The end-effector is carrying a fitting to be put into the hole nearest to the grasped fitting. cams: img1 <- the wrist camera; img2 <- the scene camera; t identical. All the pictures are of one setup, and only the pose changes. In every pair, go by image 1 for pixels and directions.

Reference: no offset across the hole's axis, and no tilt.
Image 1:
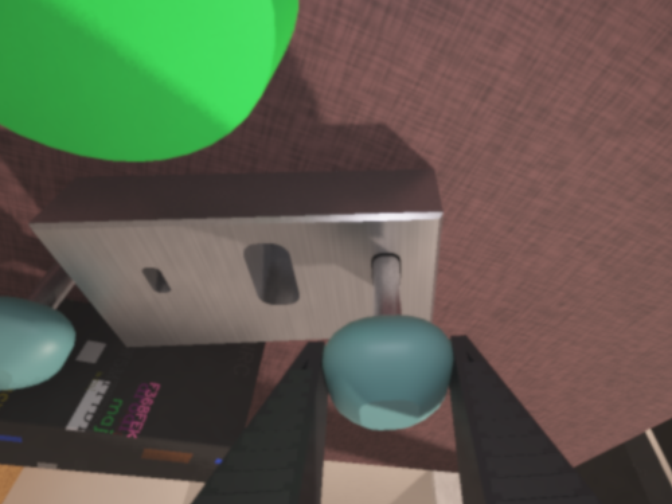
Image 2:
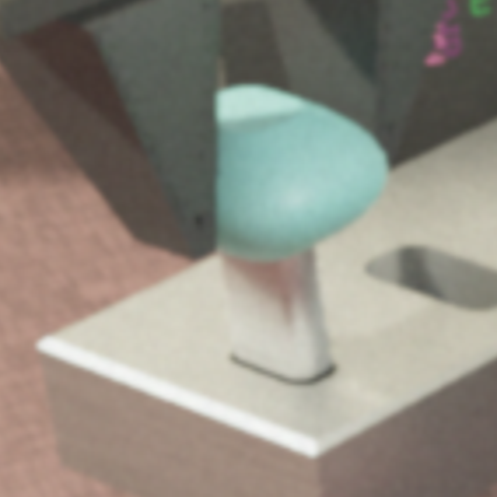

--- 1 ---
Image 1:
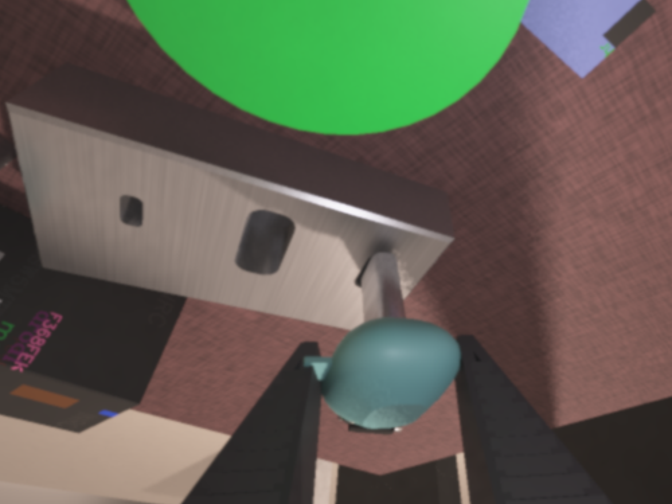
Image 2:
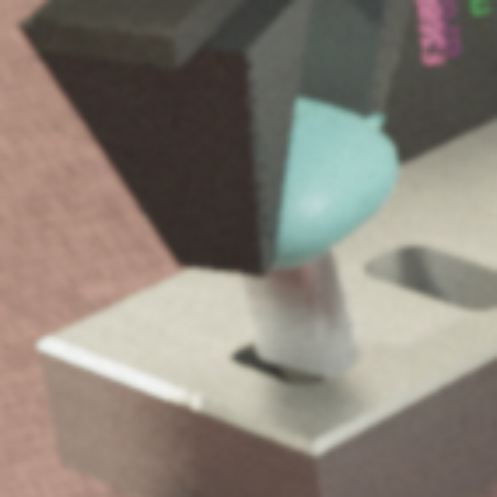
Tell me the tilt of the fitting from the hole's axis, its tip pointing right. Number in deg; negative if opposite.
-6
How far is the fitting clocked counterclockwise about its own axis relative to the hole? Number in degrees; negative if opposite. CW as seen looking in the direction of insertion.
6
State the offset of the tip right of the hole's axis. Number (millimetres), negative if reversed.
1
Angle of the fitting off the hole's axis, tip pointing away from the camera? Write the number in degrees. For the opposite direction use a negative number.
-2
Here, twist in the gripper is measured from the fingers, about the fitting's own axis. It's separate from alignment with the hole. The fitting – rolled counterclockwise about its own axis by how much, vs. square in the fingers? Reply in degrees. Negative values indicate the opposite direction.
-19
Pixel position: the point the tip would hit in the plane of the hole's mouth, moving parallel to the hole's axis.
(378, 263)
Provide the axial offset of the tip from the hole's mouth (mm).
3

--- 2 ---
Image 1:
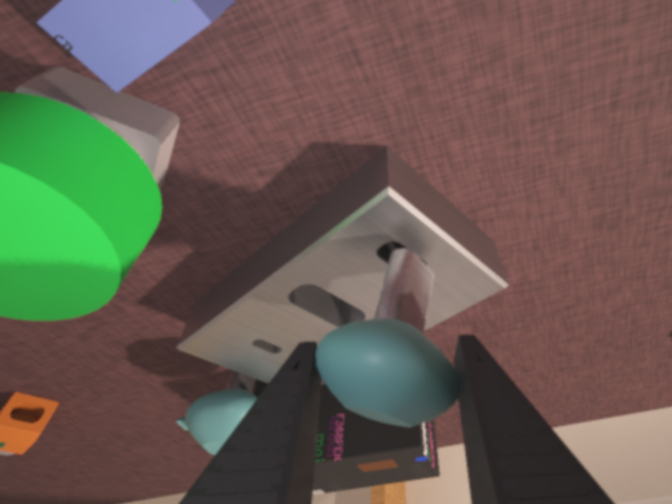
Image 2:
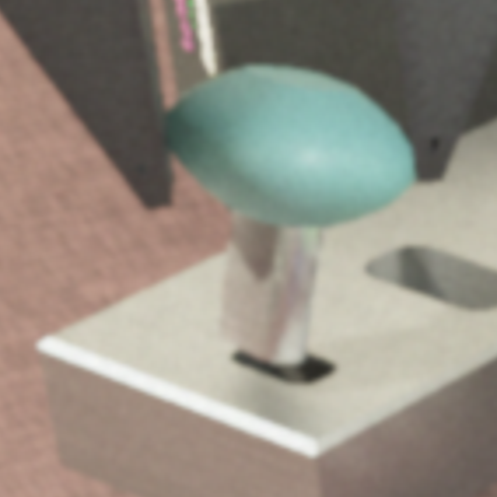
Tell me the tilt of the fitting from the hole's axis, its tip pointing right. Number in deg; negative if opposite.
17
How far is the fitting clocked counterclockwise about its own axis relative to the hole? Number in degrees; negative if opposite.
-11
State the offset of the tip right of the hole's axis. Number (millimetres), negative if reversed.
4
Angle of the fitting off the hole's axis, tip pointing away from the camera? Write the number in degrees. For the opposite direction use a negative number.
-13
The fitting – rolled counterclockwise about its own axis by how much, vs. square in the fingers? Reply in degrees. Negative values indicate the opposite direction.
33
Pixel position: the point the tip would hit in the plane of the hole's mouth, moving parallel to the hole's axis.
(412, 251)
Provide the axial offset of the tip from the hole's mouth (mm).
5

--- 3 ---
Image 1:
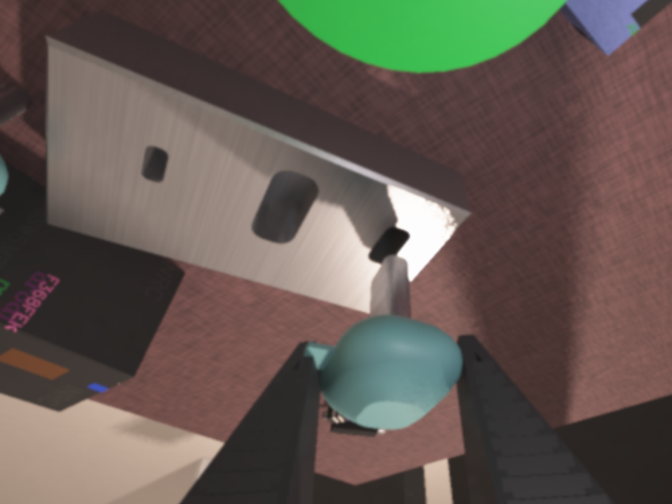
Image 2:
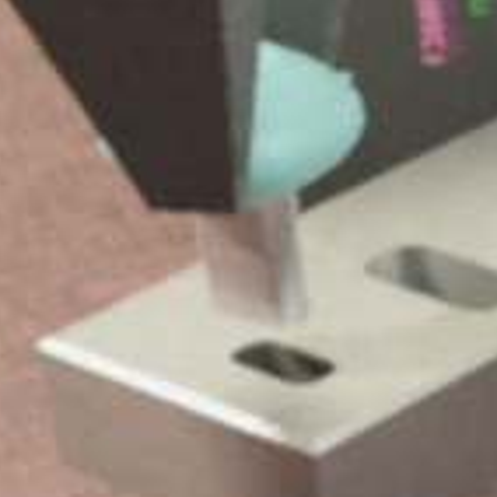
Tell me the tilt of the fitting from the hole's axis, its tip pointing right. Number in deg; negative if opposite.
1
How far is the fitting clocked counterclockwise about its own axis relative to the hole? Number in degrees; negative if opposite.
6
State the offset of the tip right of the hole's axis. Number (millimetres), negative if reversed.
0
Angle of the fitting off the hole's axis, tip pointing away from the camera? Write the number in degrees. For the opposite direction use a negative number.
-1
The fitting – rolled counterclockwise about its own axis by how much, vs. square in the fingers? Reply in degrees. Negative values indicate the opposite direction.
-23
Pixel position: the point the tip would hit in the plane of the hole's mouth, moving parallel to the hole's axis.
(388, 251)
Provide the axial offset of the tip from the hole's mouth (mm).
10

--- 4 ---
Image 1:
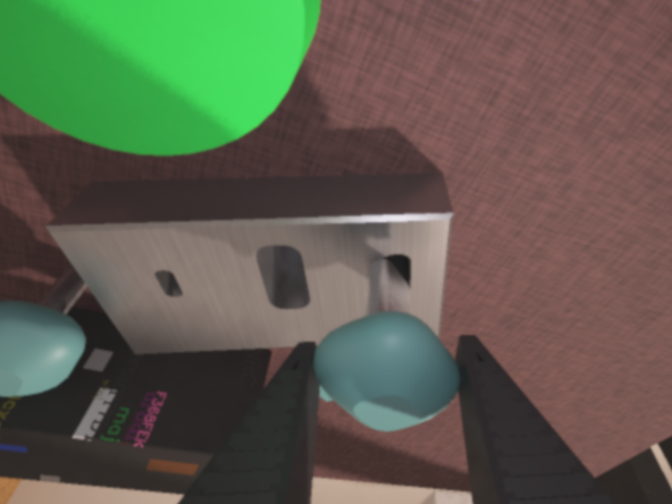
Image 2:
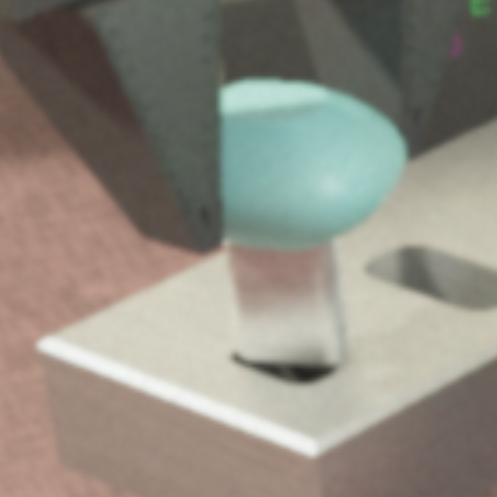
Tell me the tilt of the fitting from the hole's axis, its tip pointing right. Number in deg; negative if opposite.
2
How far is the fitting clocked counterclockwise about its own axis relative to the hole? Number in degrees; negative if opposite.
28
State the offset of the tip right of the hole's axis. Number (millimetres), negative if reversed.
-3
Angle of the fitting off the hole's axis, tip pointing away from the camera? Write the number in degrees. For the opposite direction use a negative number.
1
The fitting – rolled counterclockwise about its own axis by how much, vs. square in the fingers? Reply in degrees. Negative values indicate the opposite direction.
28
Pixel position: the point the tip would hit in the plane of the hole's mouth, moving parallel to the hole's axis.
(389, 275)
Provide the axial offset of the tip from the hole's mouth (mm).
1

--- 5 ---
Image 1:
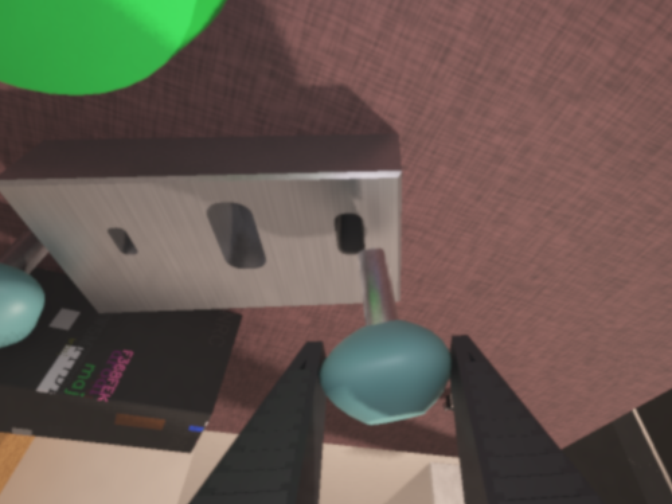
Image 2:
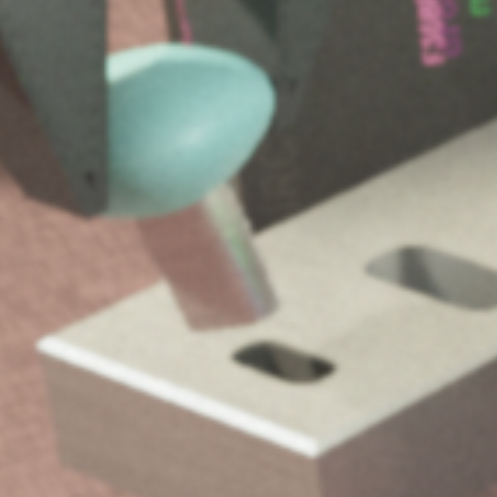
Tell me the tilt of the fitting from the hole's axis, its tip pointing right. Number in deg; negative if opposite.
-9
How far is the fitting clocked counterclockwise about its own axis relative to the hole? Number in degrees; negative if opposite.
9
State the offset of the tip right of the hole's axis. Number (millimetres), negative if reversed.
9
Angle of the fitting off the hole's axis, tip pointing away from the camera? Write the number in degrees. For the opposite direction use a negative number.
-17
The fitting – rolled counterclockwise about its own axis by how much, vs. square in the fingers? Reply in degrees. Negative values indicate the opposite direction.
8
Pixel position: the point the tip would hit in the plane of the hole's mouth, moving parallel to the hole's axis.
(374, 234)
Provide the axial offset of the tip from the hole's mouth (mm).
12
